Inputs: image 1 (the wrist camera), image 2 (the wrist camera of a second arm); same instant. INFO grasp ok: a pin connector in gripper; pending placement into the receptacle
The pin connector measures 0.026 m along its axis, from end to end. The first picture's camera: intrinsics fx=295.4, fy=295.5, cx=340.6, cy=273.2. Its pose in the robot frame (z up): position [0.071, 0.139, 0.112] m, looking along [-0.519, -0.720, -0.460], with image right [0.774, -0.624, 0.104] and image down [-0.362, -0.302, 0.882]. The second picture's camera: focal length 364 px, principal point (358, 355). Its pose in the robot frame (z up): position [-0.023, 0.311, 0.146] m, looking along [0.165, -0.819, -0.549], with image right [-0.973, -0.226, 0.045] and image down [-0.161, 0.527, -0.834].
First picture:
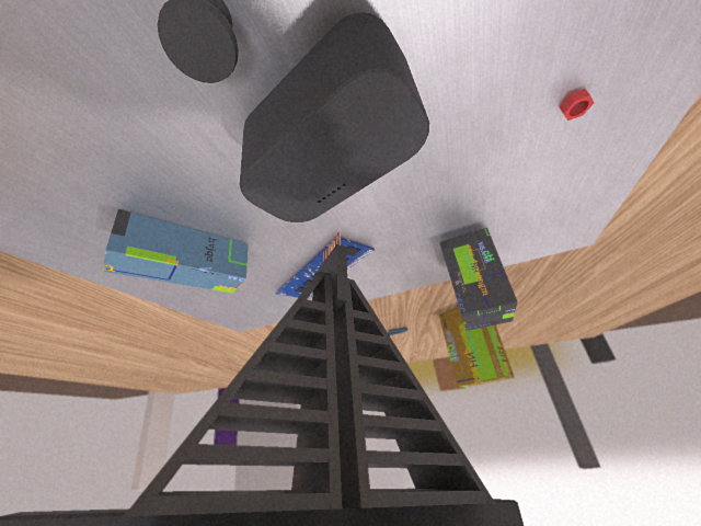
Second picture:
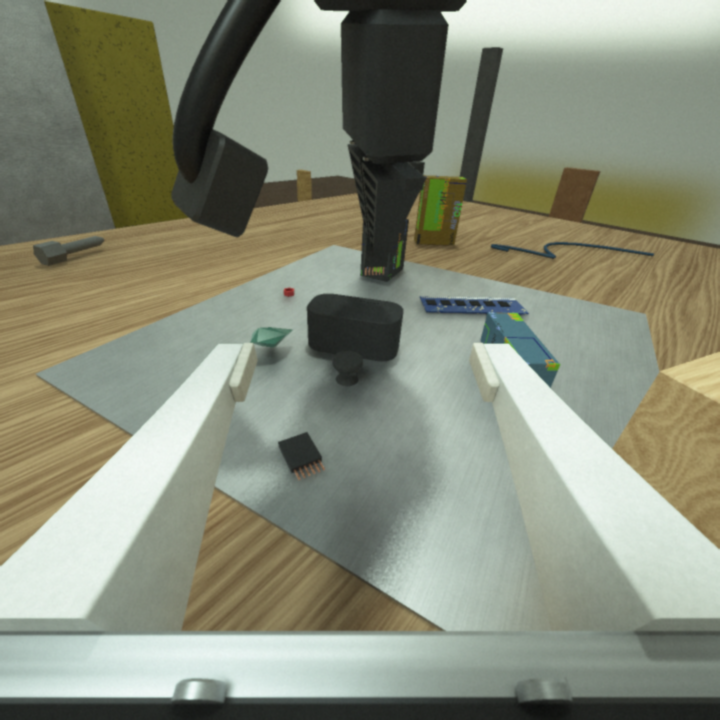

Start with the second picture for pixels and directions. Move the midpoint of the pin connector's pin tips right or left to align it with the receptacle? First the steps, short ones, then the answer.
Leading end at (374, 274), receptacle at (369, 302)
Gap along the axis ≈ 22.0 mm
Pushed straight in, it lands at (372, 303)
Its miss has a component of 2.8 px right
Scale that way ≈ 1.35 px/mm
Offset = 2.8 / 1.35 = 2.1 mm
Answer: left

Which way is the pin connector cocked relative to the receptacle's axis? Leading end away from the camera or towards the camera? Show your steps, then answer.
If it were straight, the pin connector would be seen about 69° from end-on
It's seen about 64° from end-on
Its tail end leans 69 - 64 = 5° towards the camera, so its leading end points away from the camera
Answer: away

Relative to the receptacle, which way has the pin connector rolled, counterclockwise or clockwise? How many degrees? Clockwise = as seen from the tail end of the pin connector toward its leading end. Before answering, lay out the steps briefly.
Across its leading end, its midline runs from (365, 274) to (383, 274)
Matched to the receptacle, that would run from (365, 273) to (383, 276)
So it's rolled about 26° counterclockwise
Answer: counterclockwise, 26°
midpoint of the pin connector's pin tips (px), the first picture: (331, 242)
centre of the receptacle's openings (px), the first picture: (331, 193)
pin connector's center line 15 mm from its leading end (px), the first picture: (331, 279)
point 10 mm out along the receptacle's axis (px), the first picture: (333, 214)
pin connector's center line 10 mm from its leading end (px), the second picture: (375, 261)
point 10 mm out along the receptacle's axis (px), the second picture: (370, 289)
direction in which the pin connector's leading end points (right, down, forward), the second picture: [-0.06, 0.78, 0.62]
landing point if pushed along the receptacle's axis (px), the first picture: (326, 195)

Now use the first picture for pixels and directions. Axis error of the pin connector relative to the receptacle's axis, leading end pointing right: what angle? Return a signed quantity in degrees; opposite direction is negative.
5

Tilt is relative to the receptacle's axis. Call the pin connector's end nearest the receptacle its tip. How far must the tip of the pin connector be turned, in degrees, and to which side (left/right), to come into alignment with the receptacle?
5 degrees, left
